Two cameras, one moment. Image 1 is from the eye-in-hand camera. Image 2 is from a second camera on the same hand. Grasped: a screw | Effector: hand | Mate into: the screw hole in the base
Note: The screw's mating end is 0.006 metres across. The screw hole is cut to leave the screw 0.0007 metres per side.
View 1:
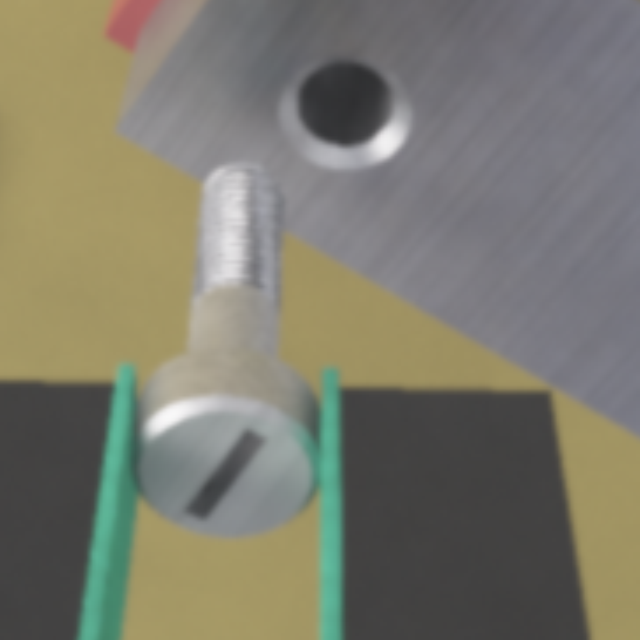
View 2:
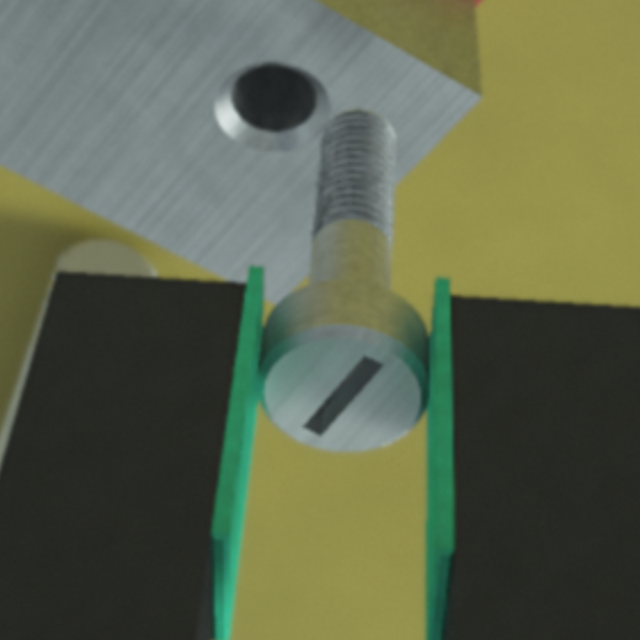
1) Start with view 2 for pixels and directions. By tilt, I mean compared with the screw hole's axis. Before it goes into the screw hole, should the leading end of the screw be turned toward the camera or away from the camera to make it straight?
toward
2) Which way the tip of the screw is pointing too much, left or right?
It points too much to the right.
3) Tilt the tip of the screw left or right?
Left
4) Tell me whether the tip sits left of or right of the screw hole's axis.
Right
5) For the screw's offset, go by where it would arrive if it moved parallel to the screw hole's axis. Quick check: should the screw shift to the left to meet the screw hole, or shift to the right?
It should shift to the left.
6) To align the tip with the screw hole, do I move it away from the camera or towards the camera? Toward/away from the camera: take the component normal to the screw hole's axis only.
Away
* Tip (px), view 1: (243, 195)
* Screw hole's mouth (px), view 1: (344, 112)
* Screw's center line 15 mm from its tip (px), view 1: (234, 327)
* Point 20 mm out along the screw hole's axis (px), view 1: (340, 259)
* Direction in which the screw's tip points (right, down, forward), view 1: [0.06, -0.54, 0.84]
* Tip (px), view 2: (358, 137)
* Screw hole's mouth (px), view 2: (273, 107)
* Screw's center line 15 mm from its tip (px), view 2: (350, 259)
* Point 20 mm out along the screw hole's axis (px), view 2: (258, 276)
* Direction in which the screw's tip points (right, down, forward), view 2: [0.06, -0.54, 0.84]
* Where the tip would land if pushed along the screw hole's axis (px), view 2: (359, 82)
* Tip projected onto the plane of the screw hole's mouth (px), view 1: (249, 146)
